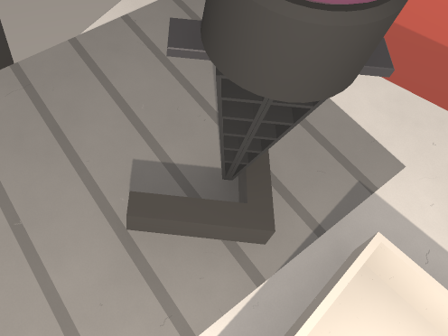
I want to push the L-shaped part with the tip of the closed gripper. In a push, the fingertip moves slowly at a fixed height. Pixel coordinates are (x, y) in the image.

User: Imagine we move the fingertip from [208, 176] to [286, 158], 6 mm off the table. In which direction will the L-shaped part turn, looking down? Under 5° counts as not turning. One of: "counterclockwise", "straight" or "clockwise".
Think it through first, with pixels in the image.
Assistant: In the image, it goes mostly right.
The center of mass is at [220, 199]. Projected to the push's height, it's at [219, 203].
The push's line passes above the center of mass.
Pushing right, above the center of mass, turns it clockwise.
Answer: clockwise
